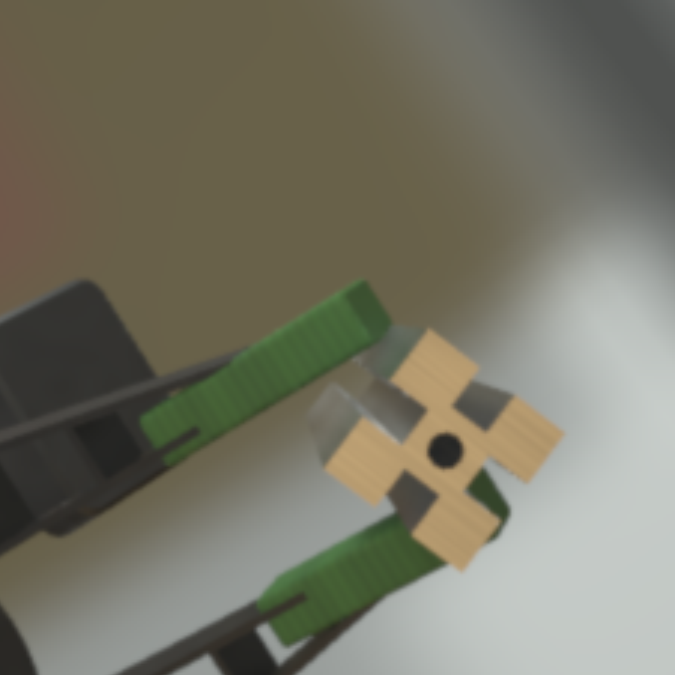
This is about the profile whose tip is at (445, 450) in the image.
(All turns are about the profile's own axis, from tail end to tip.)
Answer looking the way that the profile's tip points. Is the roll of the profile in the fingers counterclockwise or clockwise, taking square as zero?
clockwise

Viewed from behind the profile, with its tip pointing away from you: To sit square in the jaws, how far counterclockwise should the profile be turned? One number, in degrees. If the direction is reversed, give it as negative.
20

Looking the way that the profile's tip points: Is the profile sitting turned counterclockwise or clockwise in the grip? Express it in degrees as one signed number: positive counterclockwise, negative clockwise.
-20

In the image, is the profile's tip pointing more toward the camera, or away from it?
toward
